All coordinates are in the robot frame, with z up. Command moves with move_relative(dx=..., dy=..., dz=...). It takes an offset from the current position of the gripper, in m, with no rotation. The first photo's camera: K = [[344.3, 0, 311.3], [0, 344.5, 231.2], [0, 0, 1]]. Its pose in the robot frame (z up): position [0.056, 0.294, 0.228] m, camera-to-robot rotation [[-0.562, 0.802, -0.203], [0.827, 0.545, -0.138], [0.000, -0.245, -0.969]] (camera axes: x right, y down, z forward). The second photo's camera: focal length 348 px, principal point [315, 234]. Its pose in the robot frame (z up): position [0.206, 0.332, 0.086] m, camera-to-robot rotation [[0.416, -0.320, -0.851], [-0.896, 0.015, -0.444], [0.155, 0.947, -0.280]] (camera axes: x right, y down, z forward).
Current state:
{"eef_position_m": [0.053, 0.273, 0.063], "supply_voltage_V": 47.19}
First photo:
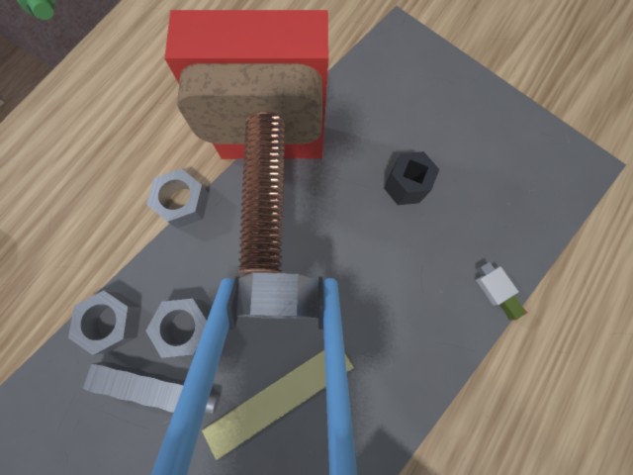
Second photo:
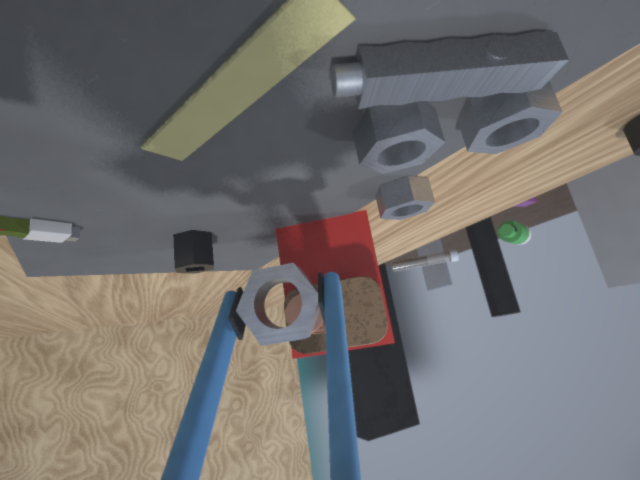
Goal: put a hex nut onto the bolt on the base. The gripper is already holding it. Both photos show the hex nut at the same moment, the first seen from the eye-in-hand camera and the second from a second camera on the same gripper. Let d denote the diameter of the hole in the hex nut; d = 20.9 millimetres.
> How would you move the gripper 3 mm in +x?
move_relative(dx=0.003, dy=0.000, dz=0.000)

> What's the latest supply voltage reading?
47.19 V
